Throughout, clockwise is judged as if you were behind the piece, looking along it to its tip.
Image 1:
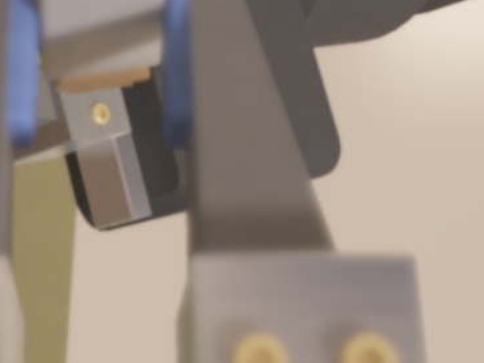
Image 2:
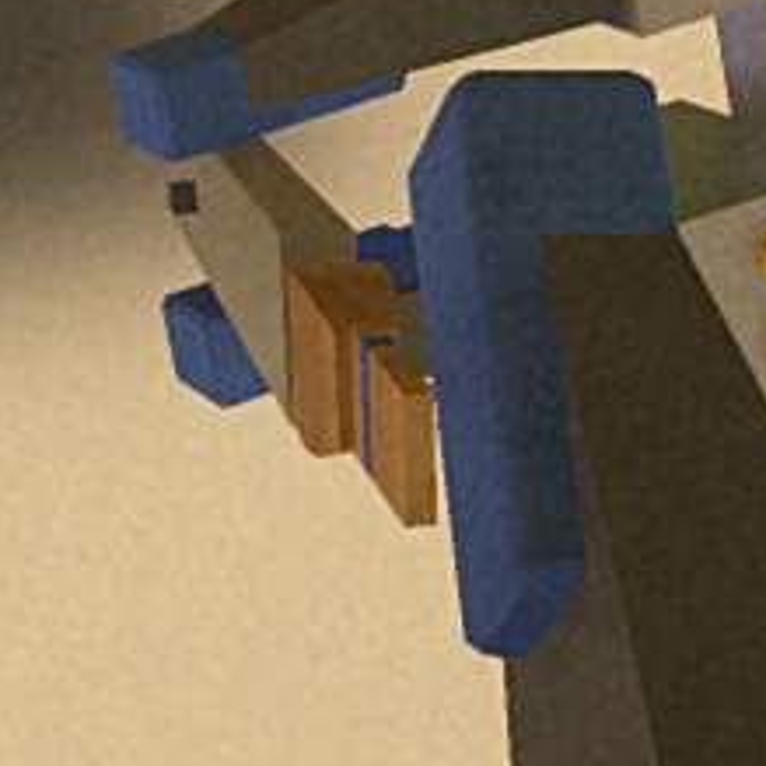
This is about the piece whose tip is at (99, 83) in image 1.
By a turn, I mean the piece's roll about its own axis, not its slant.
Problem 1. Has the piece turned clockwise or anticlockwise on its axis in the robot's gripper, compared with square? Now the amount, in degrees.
Anticlockwise, 8.2°
